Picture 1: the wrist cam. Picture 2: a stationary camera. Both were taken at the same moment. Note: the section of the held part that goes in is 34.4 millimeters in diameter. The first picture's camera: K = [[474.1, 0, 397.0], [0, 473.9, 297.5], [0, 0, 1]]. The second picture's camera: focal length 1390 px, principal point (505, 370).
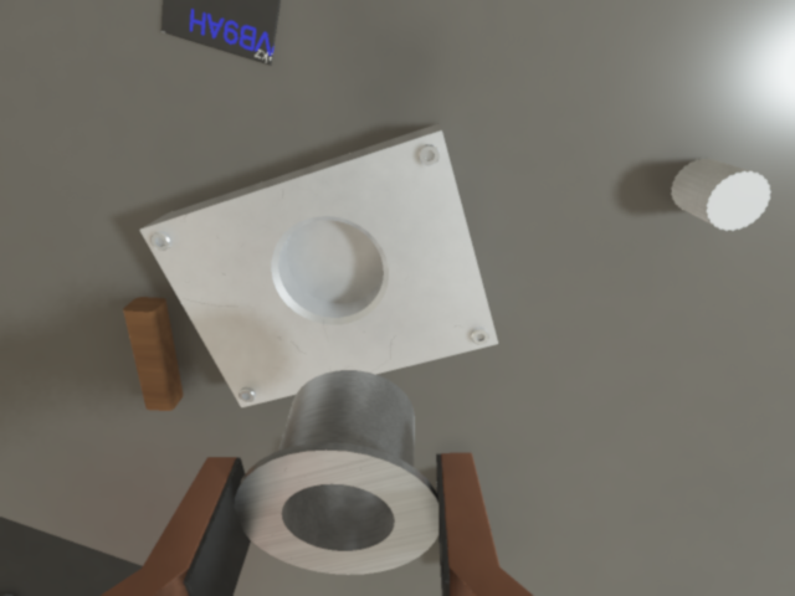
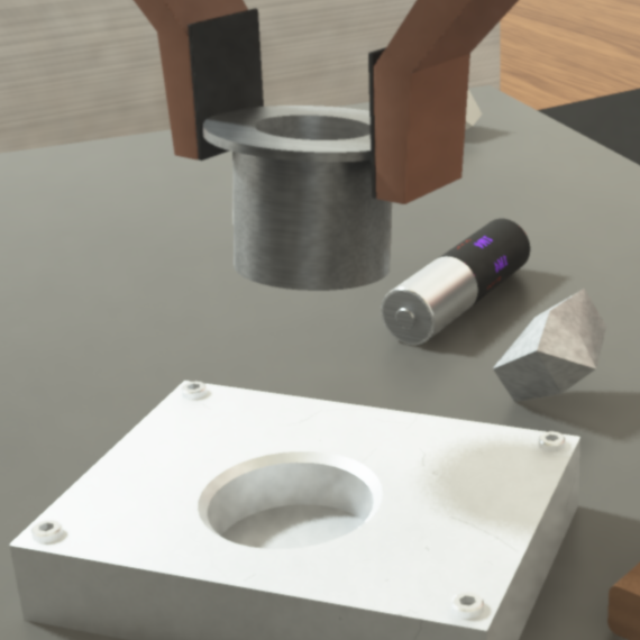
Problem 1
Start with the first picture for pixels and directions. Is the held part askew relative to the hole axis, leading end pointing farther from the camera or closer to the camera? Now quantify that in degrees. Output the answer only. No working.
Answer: Closer, 6 degrees
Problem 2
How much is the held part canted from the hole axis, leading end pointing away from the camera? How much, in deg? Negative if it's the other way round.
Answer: -6
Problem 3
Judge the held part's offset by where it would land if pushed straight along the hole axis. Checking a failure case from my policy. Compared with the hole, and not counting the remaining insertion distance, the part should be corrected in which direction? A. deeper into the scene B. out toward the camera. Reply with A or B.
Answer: B
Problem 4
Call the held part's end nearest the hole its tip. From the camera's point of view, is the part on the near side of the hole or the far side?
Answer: The far side.
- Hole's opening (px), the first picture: (330, 273)
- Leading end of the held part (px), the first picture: (353, 416)
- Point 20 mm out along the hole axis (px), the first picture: (319, 299)
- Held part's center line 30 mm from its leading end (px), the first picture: (338, 515)
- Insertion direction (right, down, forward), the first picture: [0.03, -0.44, 0.90]
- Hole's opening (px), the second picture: (290, 497)
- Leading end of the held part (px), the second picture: (312, 266)
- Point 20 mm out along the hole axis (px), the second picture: (284, 417)
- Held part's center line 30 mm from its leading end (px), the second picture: (314, 131)
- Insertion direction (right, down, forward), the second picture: [0.00, 0.89, 0.45]
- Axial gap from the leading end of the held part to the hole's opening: 43.1 mm
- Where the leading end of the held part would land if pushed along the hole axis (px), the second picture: (323, 435)
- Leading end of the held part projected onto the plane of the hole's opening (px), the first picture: (366, 337)
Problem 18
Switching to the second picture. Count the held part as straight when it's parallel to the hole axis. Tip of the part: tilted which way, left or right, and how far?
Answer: 4° to the left
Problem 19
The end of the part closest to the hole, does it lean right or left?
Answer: It leans left.
